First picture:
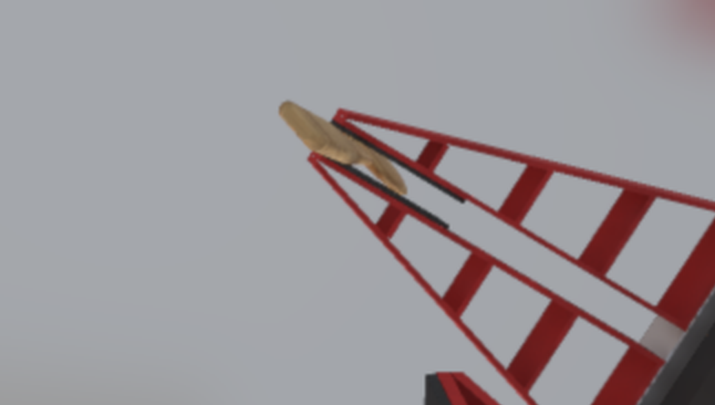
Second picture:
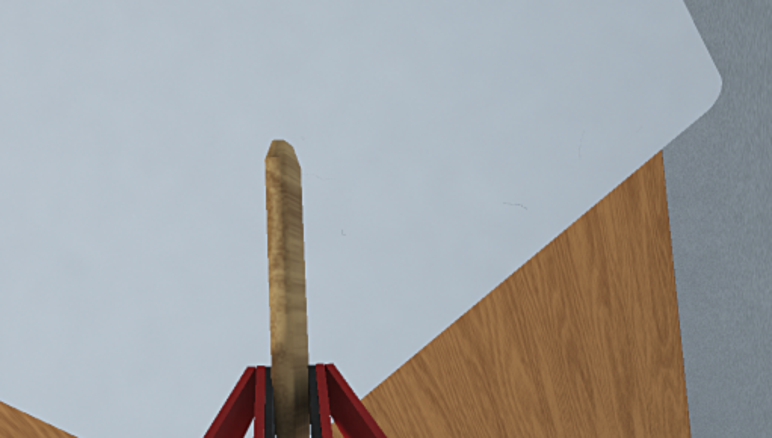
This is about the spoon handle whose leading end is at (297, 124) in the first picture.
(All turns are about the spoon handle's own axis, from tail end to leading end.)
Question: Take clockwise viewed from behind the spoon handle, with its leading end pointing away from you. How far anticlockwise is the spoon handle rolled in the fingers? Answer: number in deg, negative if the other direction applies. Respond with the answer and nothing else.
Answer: 16
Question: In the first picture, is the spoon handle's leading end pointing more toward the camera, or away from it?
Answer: Toward
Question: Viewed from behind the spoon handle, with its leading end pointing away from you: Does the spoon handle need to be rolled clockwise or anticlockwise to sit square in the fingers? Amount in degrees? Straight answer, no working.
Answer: 16 degrees clockwise
